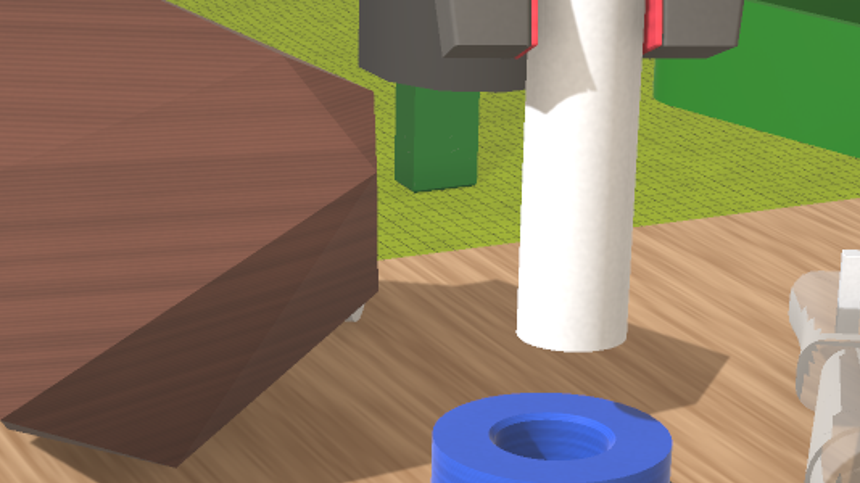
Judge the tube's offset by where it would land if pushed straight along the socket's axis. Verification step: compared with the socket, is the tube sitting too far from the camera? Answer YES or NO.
YES

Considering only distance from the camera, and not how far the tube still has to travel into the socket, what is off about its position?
It is too far from the camera

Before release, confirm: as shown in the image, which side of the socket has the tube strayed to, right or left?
Right
